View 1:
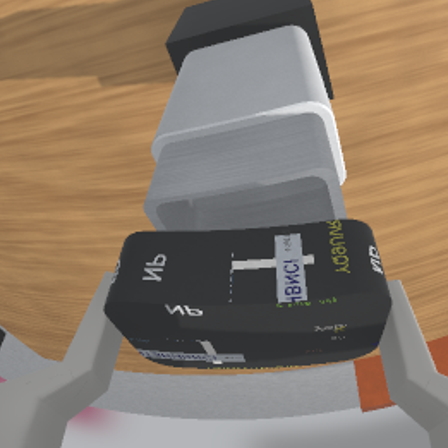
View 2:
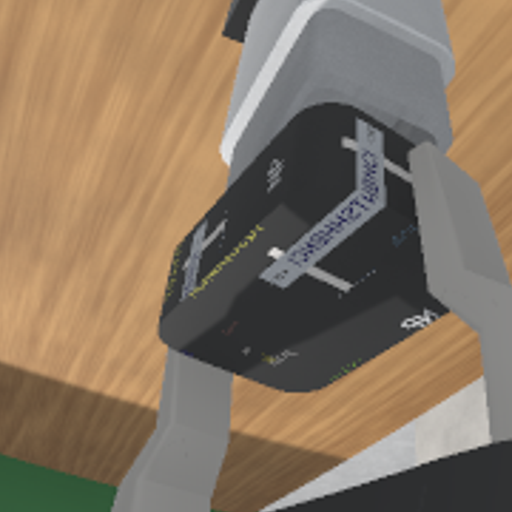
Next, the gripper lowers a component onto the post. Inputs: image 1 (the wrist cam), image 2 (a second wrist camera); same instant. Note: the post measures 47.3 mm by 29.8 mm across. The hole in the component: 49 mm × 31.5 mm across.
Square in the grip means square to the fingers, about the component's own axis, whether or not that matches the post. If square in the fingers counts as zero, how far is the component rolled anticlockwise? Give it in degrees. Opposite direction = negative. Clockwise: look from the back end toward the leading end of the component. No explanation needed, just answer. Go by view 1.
8
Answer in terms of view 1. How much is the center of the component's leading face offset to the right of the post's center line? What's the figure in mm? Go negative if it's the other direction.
0.6
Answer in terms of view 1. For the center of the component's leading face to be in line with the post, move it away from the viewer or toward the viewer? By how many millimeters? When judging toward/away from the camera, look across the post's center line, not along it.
2.4 mm toward
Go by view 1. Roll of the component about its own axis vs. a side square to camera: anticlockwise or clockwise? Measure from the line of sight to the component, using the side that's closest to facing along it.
anticlockwise
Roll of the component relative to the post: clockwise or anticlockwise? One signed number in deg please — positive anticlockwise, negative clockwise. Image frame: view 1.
-9
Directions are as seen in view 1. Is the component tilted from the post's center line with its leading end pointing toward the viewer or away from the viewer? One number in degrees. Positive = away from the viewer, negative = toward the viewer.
0
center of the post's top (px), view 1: [249, 227]
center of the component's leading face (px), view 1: [251, 275]
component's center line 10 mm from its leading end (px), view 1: [251, 312]
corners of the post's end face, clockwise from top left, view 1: [136, 200], [335, 163], [352, 241], [184, 269]
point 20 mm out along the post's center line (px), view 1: [248, 296]
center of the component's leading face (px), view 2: [314, 230]
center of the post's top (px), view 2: [328, 184]
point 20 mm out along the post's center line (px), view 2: [324, 266]
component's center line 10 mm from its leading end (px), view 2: [311, 274]
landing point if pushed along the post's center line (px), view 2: [316, 180]
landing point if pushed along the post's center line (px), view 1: [251, 233]
